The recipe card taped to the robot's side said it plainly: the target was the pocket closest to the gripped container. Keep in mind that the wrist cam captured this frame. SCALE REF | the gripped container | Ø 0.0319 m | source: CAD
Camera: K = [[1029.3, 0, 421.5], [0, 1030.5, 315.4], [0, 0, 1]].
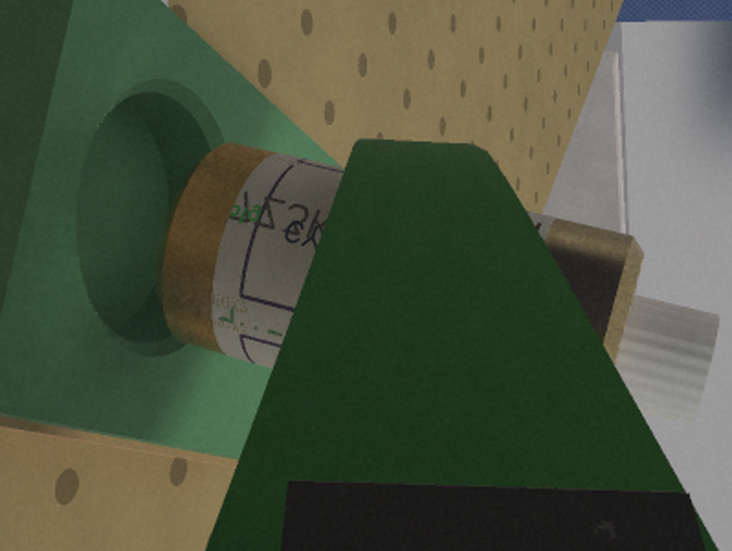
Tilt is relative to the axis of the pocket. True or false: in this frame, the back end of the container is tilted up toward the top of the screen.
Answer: False
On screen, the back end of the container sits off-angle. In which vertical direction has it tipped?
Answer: Down
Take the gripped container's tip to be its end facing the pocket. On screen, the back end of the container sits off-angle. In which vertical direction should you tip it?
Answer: Up
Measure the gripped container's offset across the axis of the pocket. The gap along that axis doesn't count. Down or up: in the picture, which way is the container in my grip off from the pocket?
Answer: down
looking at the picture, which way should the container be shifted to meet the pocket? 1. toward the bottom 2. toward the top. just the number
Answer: 2
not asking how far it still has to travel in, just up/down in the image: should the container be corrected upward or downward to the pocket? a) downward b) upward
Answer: b
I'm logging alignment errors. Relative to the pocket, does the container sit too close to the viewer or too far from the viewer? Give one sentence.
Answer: It sits too close to the viewer.
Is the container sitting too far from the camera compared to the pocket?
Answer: No
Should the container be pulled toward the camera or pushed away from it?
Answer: pushed
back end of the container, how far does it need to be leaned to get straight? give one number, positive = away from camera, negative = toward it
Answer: -7.1°
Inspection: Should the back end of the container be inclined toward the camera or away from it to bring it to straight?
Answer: The back end should be inclined 7.1° toward the camera.
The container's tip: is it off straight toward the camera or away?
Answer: Toward, by 7.1°.
